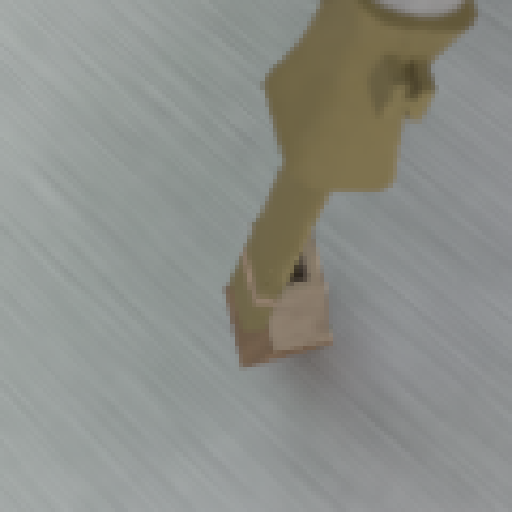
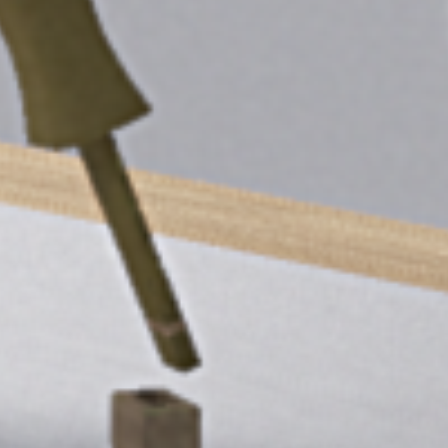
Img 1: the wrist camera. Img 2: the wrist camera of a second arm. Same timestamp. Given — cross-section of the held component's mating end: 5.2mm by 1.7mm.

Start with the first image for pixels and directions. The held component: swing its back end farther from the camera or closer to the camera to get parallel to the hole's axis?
Closer
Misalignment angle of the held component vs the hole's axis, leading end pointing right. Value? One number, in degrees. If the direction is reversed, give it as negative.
-20
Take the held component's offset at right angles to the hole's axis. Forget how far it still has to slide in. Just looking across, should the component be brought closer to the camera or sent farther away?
farther away
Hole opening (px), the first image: (287, 254)
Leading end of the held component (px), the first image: (246, 306)
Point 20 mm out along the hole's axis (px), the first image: (274, 89)
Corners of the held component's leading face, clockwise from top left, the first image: (229, 280), (250, 280), (263, 332), (242, 332)
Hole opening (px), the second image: (154, 397)
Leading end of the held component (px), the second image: (182, 365)
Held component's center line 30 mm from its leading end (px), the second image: (47, 22)
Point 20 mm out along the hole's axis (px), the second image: (147, 142)
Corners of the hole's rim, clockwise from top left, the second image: (127, 391), (156, 389), (182, 402), (151, 405)
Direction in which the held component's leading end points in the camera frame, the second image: [0.37, 0.92, 0.15]
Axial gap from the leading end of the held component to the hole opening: 1 mm
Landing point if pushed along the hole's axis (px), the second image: (182, 381)
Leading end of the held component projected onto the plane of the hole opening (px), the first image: (247, 315)
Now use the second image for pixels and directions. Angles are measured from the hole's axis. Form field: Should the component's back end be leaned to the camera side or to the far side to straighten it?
The back end should be leaned 7° to the far side.
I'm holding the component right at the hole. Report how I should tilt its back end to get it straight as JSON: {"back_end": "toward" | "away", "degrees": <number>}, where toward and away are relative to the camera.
{"back_end": "away", "degrees": 7}
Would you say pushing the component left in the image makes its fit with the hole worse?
No
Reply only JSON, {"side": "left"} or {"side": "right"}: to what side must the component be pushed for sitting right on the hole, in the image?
{"side": "left"}
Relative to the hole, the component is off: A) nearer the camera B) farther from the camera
B
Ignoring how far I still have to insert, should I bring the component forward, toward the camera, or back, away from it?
I should bring it forward.
